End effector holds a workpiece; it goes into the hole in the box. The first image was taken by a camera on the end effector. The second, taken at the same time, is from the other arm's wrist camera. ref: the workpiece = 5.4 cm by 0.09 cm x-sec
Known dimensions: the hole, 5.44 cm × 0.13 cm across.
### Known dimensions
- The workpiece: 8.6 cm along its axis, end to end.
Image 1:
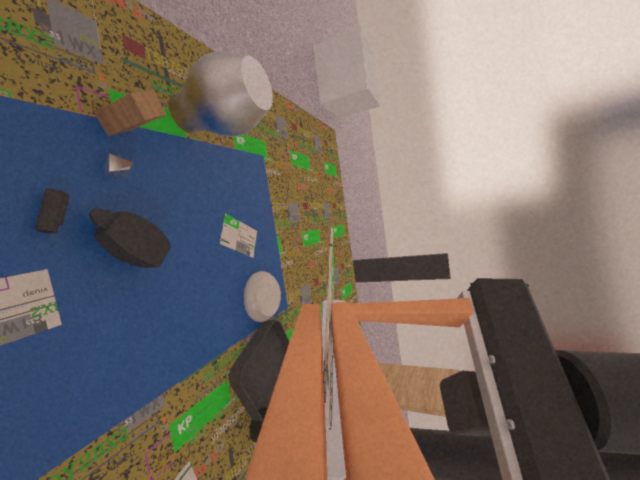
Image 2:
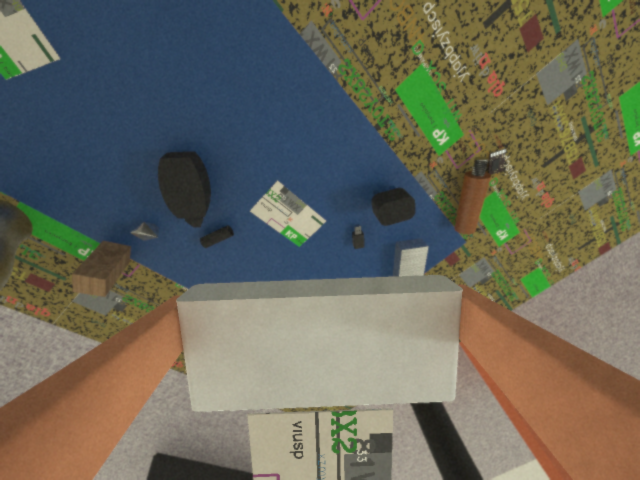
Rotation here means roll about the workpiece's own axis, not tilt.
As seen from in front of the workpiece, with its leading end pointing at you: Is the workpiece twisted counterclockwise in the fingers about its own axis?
Yes
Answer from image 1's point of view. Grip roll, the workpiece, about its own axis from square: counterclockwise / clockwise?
Clockwise
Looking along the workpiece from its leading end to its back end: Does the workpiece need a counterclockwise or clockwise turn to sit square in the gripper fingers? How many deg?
Clockwise, 6°
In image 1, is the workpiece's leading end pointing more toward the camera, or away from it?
Away
